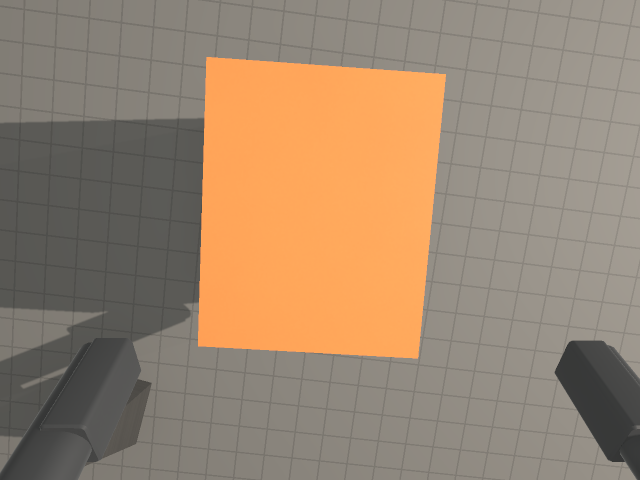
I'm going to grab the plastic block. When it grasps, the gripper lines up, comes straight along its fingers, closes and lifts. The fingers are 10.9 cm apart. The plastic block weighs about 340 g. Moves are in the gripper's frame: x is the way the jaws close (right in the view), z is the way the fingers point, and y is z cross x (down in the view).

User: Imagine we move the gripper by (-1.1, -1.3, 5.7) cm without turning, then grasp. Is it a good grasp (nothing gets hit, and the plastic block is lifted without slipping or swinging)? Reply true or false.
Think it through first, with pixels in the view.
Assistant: Open fingertips: (158, 207) and (462, 210)
Their height above the table: 4.4 cm
Way in: clear.
The fingers overlap it by 4.7 cm from their tips.
Width at the pads: 6.0 cm
Once gripped, the pads press on it head-on.
Weight: about 340 g
Center of mass: (316, 207)
The pads can hold that.
Answer: true
